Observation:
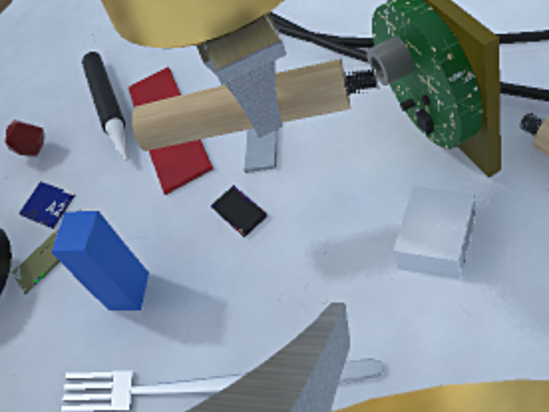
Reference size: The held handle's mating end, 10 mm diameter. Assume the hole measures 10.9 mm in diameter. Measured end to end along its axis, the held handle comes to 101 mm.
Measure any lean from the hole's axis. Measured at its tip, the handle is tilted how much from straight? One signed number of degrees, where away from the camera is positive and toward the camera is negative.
-17°

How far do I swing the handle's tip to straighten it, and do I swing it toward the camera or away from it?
17°, away from the camera

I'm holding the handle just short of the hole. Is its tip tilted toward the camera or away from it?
Toward the camera.

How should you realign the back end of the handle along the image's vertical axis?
Tilt it down

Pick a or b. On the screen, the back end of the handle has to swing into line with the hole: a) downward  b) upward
a

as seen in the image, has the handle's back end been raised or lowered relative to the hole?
it's been raised.

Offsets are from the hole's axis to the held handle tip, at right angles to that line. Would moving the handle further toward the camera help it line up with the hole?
No
